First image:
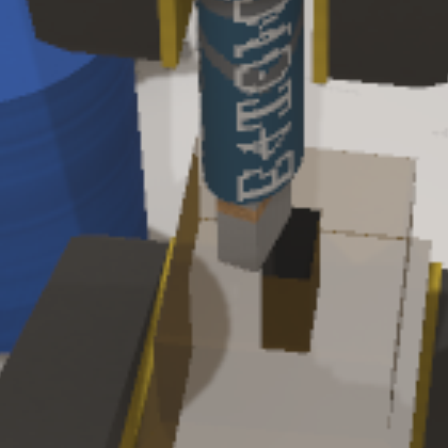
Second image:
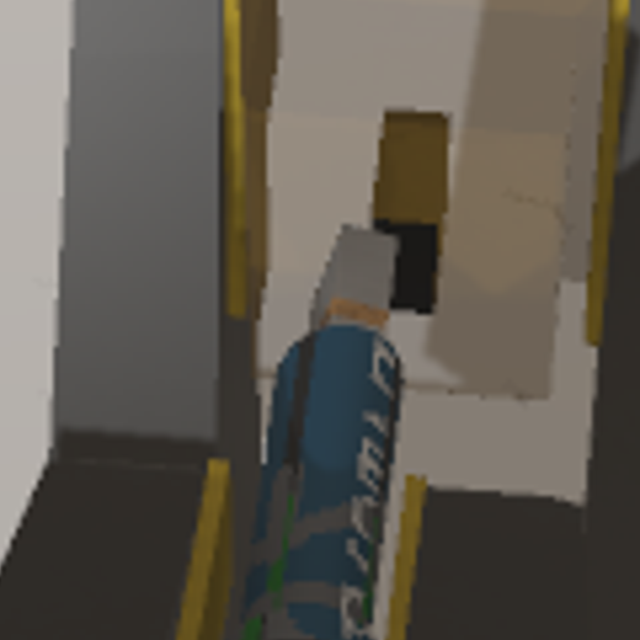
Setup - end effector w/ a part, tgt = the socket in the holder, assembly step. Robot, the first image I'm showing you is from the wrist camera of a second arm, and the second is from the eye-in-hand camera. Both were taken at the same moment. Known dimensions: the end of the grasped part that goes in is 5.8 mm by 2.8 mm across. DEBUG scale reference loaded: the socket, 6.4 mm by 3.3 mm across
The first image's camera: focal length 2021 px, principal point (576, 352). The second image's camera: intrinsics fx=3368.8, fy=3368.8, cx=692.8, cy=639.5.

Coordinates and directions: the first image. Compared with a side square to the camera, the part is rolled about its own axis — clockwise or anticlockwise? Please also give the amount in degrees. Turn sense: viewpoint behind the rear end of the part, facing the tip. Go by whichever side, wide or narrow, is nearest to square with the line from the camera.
Clockwise, 24°
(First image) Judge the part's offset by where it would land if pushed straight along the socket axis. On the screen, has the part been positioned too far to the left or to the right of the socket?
It has been positioned too far to the left.
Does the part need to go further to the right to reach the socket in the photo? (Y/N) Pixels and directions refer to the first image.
Y
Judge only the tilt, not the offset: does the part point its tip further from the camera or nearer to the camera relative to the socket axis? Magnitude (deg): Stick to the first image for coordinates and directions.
0°
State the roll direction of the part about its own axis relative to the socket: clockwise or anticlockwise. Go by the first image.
Clockwise
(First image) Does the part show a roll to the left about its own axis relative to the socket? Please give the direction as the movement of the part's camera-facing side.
Yes
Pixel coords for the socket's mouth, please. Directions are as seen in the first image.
(290, 242)
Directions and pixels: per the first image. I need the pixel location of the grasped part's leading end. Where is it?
(255, 238)
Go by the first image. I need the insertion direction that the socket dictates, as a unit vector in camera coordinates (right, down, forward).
[-0.11, 0.61, 0.78]
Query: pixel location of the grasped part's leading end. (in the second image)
(354, 267)
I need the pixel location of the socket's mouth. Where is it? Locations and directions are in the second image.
(402, 267)
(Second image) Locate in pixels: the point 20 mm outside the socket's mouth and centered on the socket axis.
(364, 575)
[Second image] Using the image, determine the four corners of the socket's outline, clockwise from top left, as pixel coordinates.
(369, 218), (437, 224), (434, 315), (368, 309)
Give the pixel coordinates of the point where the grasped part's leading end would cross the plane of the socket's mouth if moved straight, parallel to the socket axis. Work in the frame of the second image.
(355, 265)
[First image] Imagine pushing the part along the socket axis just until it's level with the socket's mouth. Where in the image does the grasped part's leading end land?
(255, 240)
